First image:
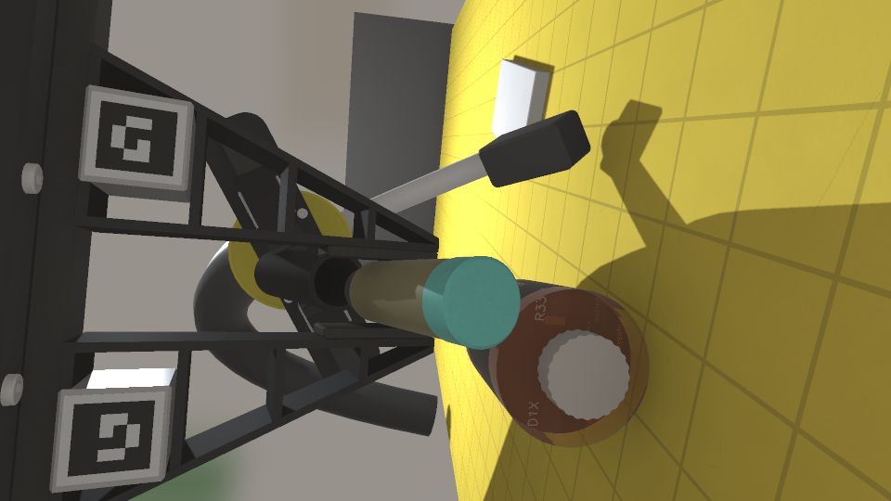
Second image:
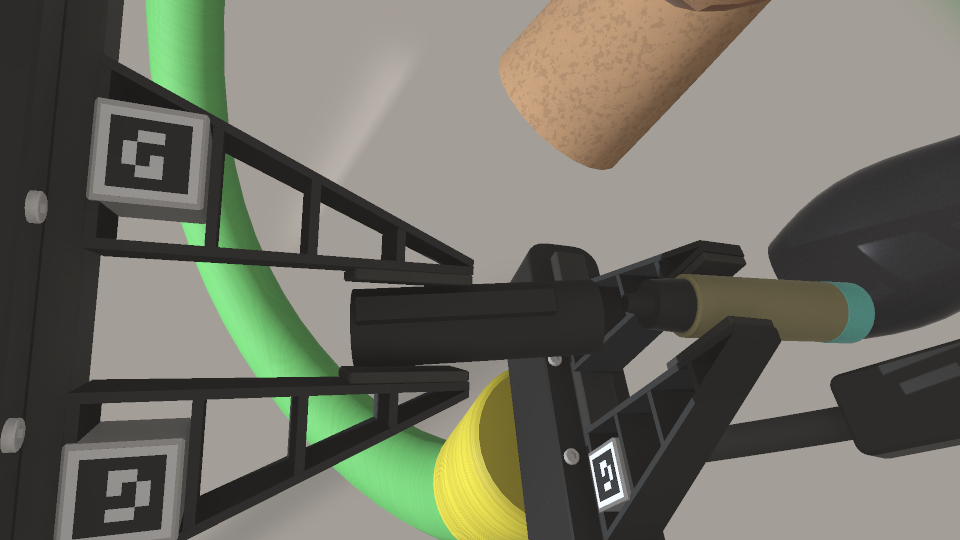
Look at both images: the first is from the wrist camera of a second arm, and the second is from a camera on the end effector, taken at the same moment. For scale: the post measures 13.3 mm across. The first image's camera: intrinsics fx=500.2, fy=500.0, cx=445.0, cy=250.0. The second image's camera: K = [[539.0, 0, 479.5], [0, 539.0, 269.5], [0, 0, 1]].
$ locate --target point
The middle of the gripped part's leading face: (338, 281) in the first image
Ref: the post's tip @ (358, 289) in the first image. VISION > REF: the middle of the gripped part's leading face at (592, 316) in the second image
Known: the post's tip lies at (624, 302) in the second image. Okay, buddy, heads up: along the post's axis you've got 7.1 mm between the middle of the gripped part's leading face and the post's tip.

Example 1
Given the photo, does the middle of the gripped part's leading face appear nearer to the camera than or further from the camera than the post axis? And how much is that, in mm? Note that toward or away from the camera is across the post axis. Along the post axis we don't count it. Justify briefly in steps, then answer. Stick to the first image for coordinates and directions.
The first image: leading end at (338, 281), post at (358, 289)
The second image: leading end at (592, 316), post at (624, 302)
Let g be the gap along the axis, d the offset away from the first image's camera, and s the offset downward in the first image
s ≈ -1.7 mm
In the first image it looks 6.0 mm out along the axis: 0.33 g - 0.94 d - 0.02 s = 6.0
In the second image it looks 7.3 mm out along the axis: 0.89 g - 0.37 d + 0.27 s = 7.3
Solving: g = 7.1 mm, d = -3.8 mm
=> Nearer, 3.8 mm
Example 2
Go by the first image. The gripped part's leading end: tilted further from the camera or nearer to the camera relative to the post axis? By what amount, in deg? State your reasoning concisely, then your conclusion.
Leading end at (338, 281)
50 mm back along its center line: (282, 273)
If it were straight, that would be at (298, 278)
The difference has a component of 16.4 px nearer to the camera
At about 2.73 px/mm, that's 16.4 / 2.73 = 6.0 mm
Its rear end leans asin(6.0 / 50) = 7° that way, so its leading end points further from the camera
=> Further, 7°
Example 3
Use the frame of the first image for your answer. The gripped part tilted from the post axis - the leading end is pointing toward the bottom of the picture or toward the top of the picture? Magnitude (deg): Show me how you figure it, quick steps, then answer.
Leading end at (338, 281)
50 mm back along its center line: (282, 273)
If it were straight, that would be at (298, 278)
The difference has a component of 3.2 px toward the top of the picture
At about 2.68 px/mm, that's 3.2 / 2.68 = 1.2 mm
Its rear end leans asin(1.2 / 50) = 1° that way, so its leading end points toward the bottom of the picture
=> Down, 1°
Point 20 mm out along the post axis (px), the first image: (337, 286)
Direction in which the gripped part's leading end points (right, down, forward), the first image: [0.59, 0.01, -0.81]
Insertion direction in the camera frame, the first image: [0.49, -0.03, -0.87]
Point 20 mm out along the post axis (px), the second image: (544, 299)
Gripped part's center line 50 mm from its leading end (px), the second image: (378, 327)
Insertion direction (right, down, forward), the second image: [0.98, 0.05, 0.21]
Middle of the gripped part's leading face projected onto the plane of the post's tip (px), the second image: (619, 317)
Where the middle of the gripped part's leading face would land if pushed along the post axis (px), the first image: (346, 282)
